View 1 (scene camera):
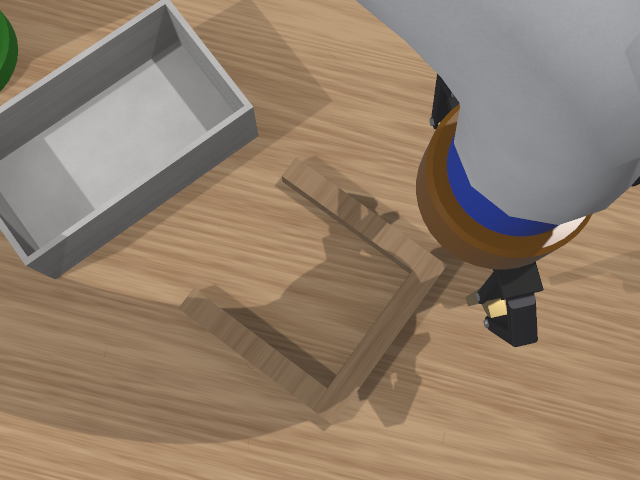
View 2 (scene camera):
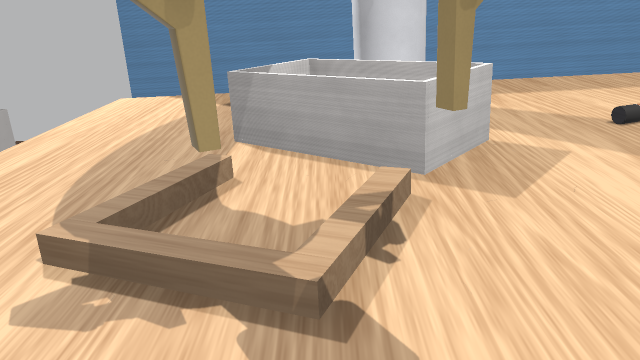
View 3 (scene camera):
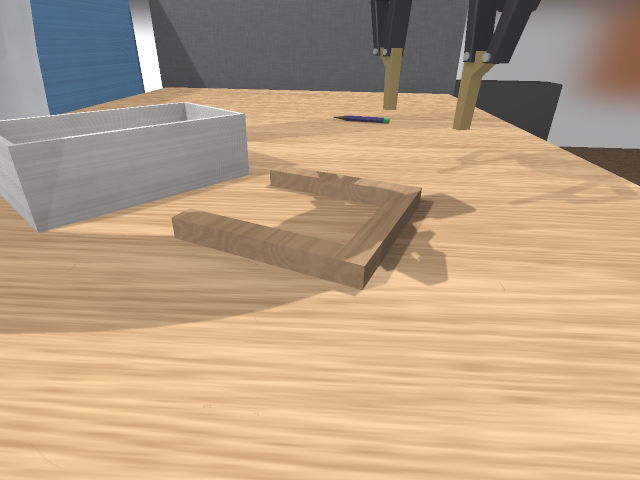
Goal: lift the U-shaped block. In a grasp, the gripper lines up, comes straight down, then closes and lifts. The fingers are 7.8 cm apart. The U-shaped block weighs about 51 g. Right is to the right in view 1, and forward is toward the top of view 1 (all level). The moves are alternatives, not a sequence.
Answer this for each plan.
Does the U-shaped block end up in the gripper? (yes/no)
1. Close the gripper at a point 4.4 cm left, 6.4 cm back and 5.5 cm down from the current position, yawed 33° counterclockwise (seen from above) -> yes
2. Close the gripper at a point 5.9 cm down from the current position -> no
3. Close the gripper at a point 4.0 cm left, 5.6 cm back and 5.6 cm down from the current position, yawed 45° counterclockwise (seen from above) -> yes
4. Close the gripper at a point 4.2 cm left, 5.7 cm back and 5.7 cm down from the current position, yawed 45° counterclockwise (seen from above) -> yes
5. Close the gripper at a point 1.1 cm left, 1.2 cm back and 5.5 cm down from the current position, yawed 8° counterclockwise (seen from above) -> no
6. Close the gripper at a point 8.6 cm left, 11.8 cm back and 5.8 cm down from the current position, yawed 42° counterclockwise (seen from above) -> no
